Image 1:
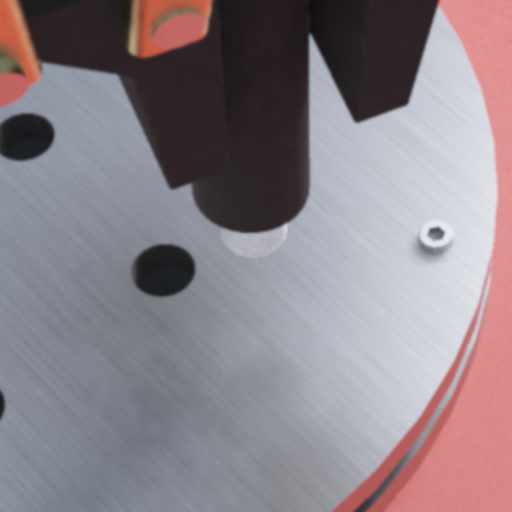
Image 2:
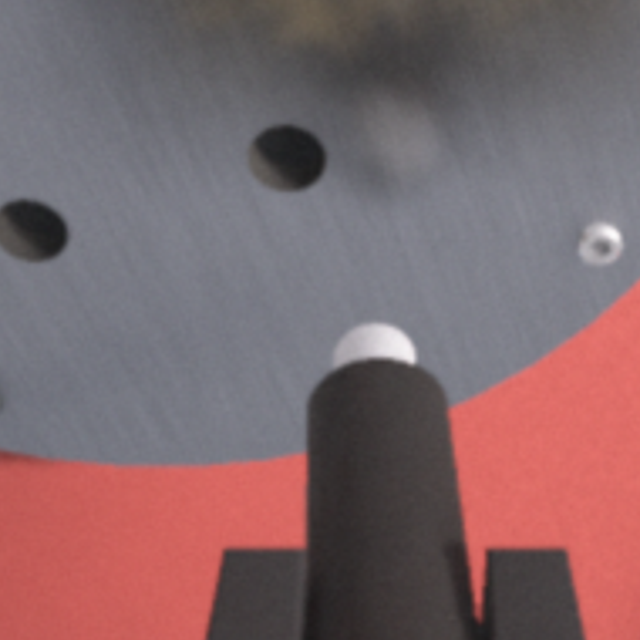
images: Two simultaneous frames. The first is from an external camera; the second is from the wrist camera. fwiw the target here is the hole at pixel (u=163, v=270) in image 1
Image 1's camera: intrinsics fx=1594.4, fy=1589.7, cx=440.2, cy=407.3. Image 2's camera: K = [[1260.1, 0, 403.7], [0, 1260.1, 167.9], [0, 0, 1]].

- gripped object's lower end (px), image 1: (253, 232)
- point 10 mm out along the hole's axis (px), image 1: (152, 225)
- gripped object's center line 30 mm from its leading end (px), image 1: (243, 59)
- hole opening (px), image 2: (286, 159)
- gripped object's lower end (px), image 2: (373, 353)
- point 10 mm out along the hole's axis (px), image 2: (279, 209)
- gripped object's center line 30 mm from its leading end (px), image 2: (389, 588)
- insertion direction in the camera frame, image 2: [-0.01, -0.52, 0.85]
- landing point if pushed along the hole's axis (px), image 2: (375, 250)
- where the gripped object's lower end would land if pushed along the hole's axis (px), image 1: (265, 313)

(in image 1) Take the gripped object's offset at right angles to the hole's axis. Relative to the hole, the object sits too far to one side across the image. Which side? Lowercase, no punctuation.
right

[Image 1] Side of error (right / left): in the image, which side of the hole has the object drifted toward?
Right

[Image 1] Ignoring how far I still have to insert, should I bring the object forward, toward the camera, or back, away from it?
I should bring it back.

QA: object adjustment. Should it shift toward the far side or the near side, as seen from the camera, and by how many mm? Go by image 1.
Far side, 10 mm

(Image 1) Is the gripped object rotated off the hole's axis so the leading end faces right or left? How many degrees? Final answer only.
left, 3°

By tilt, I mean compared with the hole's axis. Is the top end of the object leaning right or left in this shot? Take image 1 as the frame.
Right.

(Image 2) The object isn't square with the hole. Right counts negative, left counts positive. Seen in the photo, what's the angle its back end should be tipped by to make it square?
3°

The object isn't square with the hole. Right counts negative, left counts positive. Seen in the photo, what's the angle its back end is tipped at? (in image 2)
-3°
